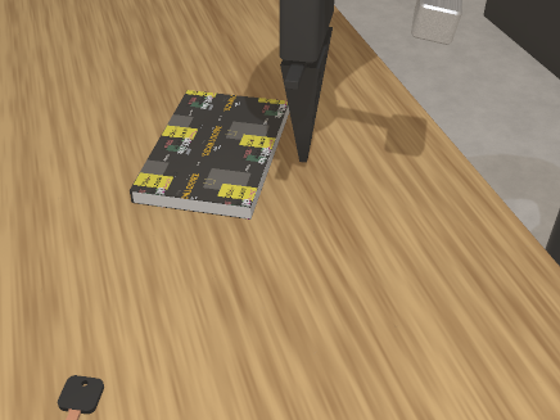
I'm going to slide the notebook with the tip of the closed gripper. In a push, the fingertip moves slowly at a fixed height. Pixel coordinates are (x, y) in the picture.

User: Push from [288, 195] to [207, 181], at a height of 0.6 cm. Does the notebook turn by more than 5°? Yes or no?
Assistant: Yes
